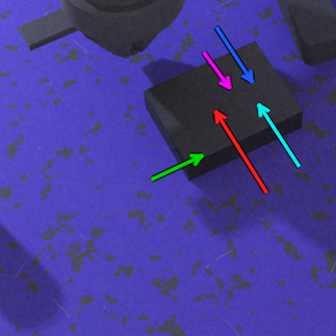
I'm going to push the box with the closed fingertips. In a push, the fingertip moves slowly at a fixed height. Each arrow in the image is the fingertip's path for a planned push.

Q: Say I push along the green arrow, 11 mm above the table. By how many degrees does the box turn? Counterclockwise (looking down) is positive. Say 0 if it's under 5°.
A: 14
